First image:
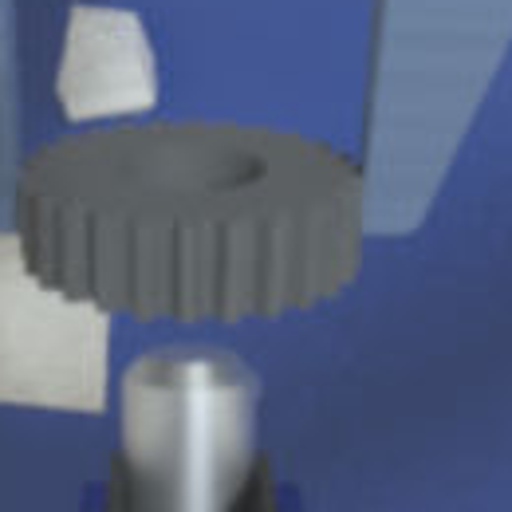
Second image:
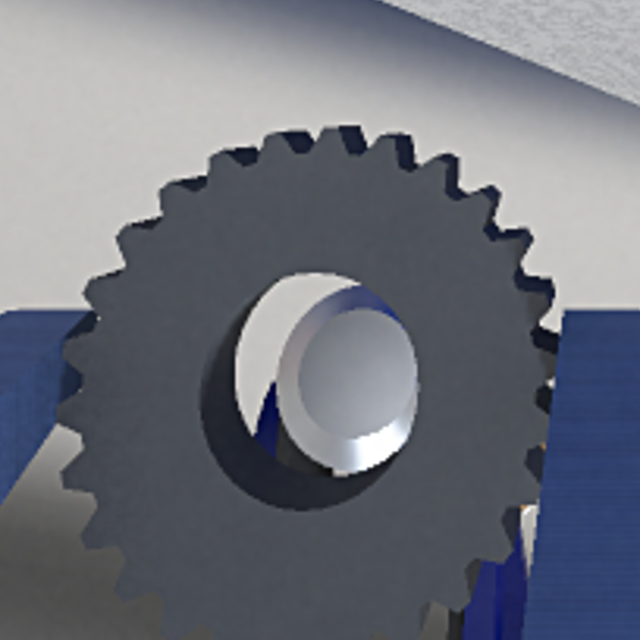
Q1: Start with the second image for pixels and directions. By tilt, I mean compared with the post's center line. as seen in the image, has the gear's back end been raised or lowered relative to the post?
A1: it's been lowered.
